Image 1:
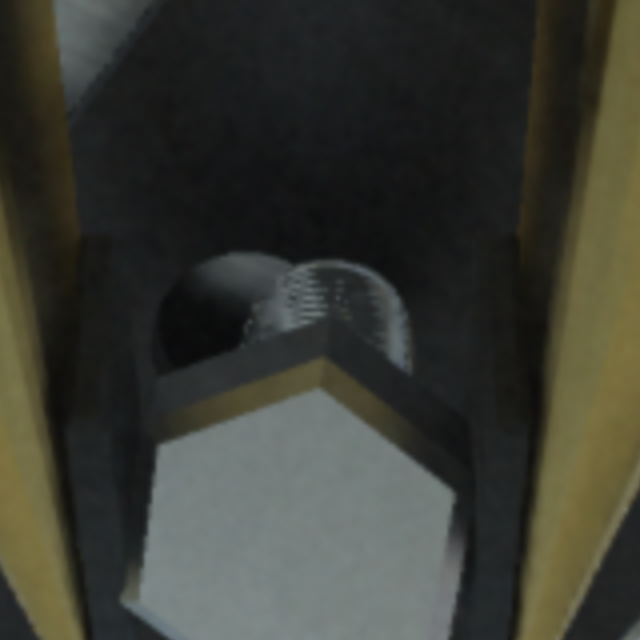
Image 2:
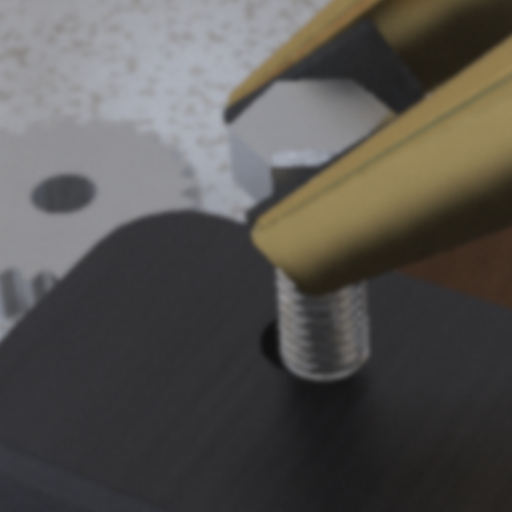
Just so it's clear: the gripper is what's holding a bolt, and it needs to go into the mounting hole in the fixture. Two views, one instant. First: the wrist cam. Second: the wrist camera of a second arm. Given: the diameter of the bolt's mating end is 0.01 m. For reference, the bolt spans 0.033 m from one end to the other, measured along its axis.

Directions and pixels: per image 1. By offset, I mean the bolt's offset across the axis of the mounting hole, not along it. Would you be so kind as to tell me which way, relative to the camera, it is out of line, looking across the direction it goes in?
Toward the camera

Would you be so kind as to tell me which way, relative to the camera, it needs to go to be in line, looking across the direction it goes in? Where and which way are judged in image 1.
Away from the camera

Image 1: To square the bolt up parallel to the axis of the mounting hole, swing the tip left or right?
left

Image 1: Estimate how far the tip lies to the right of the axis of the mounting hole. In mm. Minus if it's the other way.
5.0

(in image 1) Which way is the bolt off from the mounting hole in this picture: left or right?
right
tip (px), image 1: [331, 338]
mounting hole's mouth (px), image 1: [246, 346]
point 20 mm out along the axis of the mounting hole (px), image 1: [233, 462]
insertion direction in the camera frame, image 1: [0.00, -0.39, 0.92]
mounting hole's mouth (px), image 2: [308, 341]
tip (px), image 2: [324, 355]
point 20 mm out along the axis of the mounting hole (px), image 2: [302, 207]
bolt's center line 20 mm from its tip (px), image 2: [318, 213]
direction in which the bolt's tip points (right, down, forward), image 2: [0.07, 0.76, 0.64]
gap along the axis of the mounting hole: 2.1 mm
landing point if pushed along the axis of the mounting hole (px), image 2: [325, 368]
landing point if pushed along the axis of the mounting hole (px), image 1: [331, 327]

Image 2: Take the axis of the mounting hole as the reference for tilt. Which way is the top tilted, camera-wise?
Away from the camera.

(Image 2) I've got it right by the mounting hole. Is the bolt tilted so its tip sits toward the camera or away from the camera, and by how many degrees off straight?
Tip toward the camera, 3°
